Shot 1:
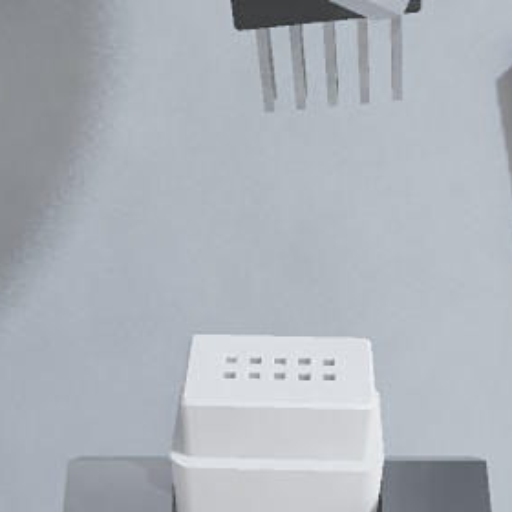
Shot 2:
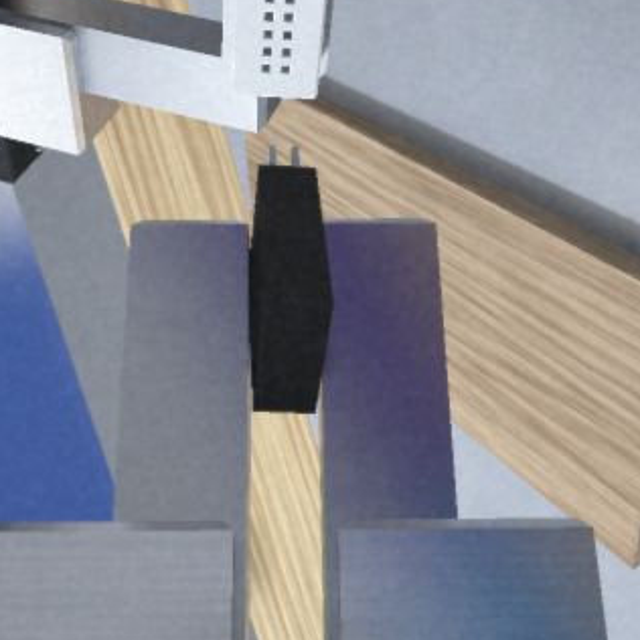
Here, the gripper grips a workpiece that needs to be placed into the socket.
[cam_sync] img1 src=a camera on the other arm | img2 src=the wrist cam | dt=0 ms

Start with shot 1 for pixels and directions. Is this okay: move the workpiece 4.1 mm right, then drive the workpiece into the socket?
Not yet. That move goes the wrong way. Swing the workpiece's back end 7° right, pivoting on its tip. Roll it 2° counterclockwise, as seen from its back end. Move the workpiece 4.1 mm left. Then push it straight in.
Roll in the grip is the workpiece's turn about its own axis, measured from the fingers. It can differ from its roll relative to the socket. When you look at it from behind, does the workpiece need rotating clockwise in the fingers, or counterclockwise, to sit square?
counterclockwise
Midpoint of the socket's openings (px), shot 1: (279, 367)
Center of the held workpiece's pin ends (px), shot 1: (333, 98)
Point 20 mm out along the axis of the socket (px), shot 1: (281, 177)
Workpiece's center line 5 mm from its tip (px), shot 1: (329, 30)
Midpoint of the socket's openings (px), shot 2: (277, 35)
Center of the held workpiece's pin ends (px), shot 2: (278, 187)
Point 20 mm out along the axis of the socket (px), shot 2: (278, 125)
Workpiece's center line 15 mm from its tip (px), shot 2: (284, 265)
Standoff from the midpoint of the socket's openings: 26.4 mm
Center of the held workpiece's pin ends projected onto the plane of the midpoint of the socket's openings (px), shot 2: (278, 62)
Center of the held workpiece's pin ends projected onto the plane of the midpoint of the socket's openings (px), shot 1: (318, 366)
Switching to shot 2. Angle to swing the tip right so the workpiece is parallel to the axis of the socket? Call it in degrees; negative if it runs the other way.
2
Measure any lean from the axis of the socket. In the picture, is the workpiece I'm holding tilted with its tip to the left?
Yes
